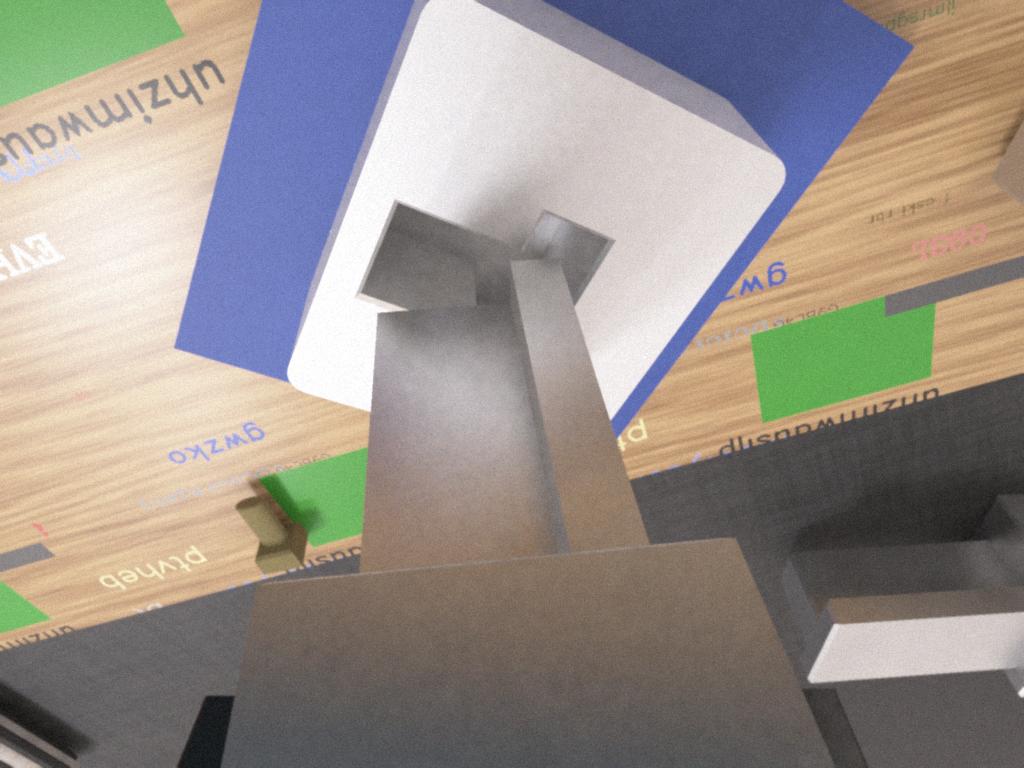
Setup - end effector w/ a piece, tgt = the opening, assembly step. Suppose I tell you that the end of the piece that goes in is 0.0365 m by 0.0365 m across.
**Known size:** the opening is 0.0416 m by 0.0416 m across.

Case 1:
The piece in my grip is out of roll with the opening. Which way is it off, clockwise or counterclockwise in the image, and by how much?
Counterclockwise, by 27°.
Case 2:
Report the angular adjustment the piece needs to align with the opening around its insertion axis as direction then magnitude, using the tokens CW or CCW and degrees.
CW 27
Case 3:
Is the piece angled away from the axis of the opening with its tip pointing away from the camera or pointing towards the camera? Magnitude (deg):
1° away
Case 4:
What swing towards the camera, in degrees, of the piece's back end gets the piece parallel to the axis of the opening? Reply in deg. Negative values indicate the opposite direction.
-1
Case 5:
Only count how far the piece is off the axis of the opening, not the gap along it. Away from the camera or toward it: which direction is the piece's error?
Away from the camera.
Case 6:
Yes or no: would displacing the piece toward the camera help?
Yes
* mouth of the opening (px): (473, 287)
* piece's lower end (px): (470, 337)
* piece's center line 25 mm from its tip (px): (478, 415)
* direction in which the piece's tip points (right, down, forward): [-0.11, -0.62, 0.78]
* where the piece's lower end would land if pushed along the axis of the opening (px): (469, 323)
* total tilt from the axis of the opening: 2°
